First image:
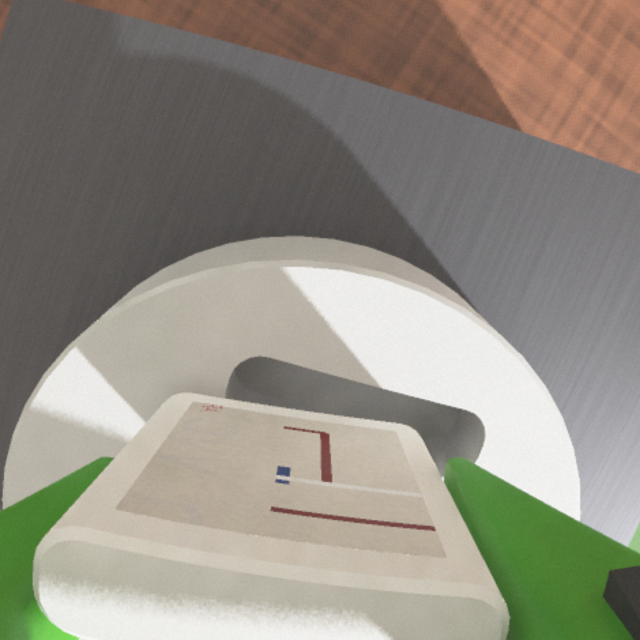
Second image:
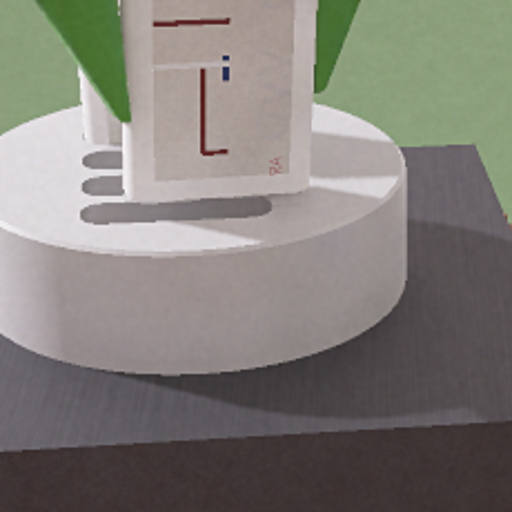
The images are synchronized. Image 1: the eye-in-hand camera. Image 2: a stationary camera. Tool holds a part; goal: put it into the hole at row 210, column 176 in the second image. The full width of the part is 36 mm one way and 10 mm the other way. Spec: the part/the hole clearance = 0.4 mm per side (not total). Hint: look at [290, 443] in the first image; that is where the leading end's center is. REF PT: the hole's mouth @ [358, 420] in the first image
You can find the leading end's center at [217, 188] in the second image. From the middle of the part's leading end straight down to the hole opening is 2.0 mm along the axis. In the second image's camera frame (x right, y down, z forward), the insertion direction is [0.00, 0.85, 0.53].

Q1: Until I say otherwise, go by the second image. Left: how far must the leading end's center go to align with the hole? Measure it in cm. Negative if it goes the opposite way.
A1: 0.81
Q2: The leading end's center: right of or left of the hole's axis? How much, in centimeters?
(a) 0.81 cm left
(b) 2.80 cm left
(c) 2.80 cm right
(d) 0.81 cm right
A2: d
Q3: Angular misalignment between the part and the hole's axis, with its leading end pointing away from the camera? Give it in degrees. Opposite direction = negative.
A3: 6
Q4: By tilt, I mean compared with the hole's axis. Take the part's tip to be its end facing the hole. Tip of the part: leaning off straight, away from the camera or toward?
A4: Away
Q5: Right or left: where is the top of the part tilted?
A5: right
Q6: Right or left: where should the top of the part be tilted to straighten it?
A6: left
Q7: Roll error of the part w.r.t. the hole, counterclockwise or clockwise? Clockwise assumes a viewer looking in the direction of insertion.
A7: counterclockwise
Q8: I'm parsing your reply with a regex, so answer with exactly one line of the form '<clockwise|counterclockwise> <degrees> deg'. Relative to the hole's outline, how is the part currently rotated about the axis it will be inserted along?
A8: counterclockwise 8 deg
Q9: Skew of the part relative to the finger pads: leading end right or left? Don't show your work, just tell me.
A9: left
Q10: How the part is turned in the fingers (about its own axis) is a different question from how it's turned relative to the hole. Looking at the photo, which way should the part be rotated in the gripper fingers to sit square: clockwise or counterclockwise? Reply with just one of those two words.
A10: counterclockwise
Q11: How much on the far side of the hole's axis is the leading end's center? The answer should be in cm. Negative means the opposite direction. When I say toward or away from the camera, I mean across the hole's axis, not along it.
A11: 0.50
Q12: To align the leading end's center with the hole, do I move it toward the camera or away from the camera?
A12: toward
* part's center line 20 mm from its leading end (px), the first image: [283, 495]
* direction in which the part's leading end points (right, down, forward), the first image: [0.04, 0.01, 1.00]
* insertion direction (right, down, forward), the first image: [0.01, -0.11, 0.99]
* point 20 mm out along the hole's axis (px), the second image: [169, 109]
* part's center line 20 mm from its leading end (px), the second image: [218, 93]
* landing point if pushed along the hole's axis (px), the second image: [217, 198]
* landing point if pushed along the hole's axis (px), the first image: [290, 437]
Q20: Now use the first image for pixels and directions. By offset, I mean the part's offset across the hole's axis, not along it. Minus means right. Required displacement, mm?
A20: -9.4 mm
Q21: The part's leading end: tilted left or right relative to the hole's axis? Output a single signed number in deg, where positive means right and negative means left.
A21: 1
